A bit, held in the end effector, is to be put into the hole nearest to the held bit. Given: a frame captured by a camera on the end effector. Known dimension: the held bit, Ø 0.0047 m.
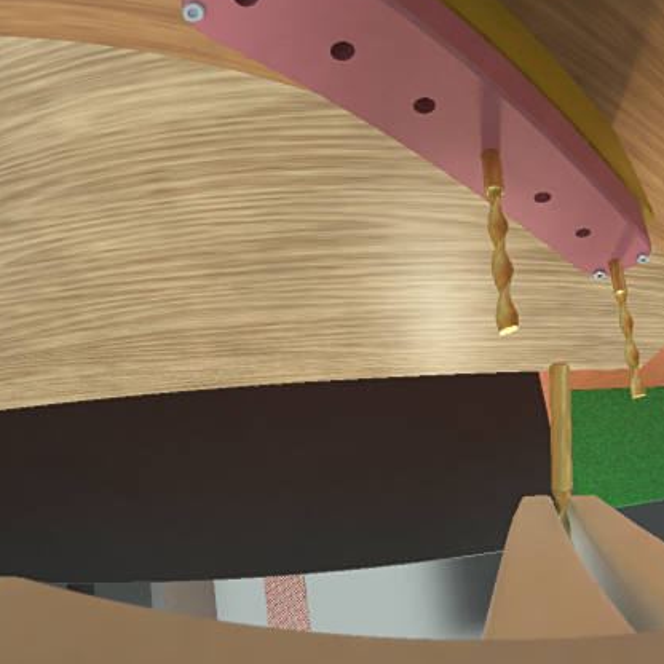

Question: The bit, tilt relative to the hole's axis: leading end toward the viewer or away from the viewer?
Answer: toward
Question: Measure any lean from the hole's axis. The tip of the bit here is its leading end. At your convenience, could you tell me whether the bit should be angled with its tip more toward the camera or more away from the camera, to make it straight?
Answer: Away
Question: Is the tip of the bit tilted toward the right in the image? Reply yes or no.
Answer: yes
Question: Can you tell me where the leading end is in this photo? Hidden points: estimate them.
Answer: (559, 364)
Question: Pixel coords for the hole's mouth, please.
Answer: (542, 197)
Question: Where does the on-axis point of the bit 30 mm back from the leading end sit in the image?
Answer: (561, 494)
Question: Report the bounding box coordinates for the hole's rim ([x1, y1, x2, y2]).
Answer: [533, 192, 551, 203]
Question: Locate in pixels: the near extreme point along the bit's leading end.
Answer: (558, 362)
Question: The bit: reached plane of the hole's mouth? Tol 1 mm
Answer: no
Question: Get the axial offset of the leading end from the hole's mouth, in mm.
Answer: 50.7 mm
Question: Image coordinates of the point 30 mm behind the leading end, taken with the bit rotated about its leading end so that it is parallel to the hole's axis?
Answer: (573, 493)
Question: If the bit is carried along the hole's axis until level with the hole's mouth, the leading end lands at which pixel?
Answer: (535, 195)
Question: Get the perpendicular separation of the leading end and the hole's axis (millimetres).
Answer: 2.4 mm
